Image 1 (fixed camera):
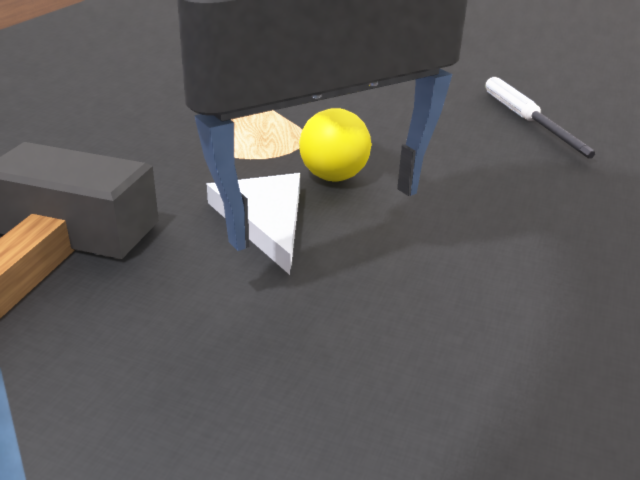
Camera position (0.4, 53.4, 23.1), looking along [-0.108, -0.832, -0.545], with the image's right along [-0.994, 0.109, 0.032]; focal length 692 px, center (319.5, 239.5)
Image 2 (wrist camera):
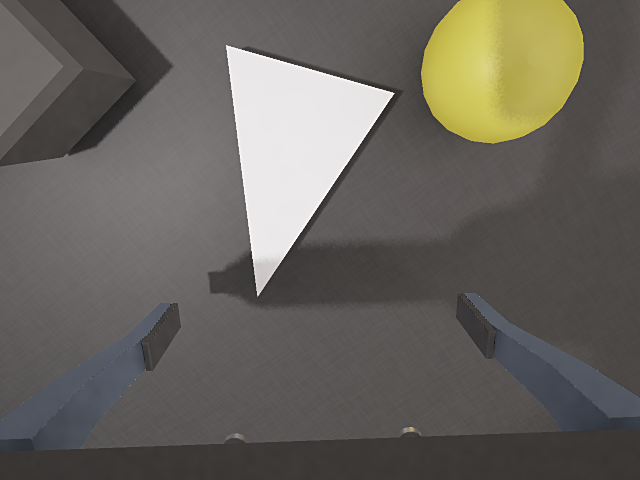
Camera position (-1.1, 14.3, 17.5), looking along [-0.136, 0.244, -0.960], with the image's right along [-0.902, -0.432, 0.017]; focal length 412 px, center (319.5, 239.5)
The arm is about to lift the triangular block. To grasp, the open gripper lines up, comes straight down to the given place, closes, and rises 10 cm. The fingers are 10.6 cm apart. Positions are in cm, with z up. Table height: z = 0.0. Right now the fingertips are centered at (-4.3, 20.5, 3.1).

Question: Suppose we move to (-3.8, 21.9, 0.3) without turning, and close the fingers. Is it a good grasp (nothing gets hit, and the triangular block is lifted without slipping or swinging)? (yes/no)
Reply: no
